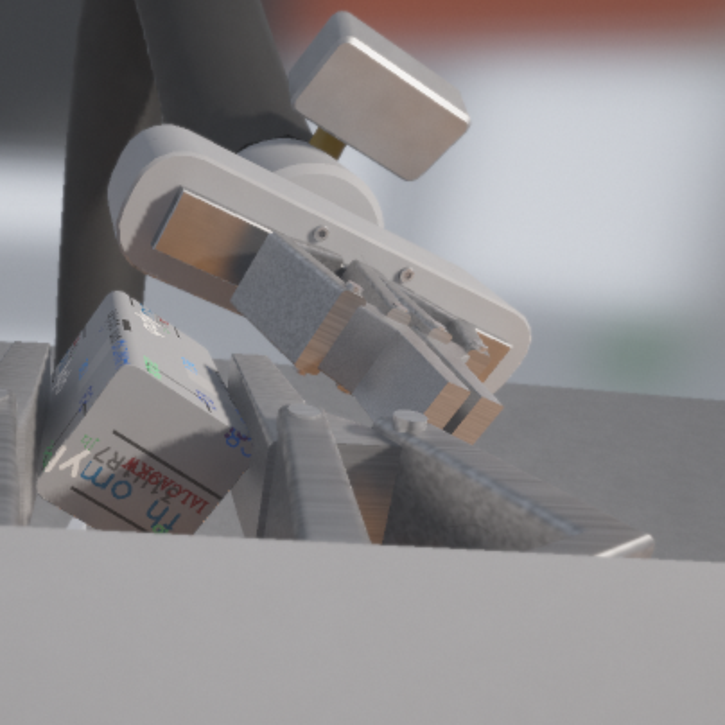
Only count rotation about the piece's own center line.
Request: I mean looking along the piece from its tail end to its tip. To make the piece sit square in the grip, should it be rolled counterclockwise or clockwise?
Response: Counterclockwise
